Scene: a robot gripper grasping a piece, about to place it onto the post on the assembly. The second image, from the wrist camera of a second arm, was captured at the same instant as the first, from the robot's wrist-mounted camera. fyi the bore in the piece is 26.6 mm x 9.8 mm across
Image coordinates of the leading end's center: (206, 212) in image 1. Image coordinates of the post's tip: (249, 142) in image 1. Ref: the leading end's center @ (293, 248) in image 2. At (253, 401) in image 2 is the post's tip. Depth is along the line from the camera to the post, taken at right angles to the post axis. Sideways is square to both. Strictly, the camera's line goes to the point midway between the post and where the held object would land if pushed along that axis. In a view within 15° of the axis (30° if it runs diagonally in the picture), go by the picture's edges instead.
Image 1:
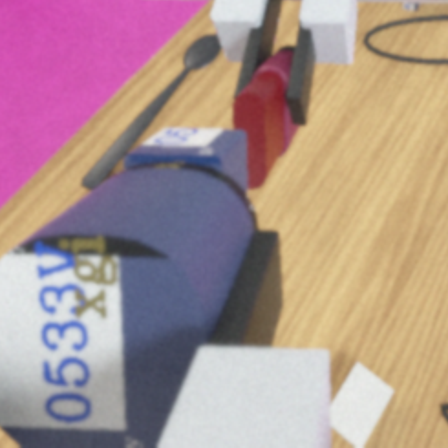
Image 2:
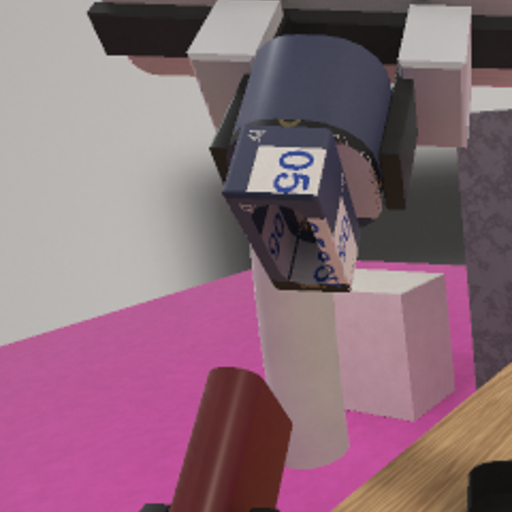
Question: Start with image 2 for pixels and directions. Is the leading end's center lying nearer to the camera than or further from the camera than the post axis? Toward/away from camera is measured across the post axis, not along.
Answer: Further
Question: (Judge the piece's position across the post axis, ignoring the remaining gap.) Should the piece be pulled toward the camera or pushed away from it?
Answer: pulled
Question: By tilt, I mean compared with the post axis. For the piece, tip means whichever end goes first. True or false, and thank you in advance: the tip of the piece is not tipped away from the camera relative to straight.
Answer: False
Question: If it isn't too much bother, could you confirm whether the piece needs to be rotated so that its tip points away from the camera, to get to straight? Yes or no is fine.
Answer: No
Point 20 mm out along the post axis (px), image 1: (223, 178)
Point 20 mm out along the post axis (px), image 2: (280, 292)
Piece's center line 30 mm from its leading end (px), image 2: (320, 124)
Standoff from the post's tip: 30.7 mm
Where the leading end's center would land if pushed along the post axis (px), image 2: (256, 406)
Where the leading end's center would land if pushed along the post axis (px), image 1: (250, 149)
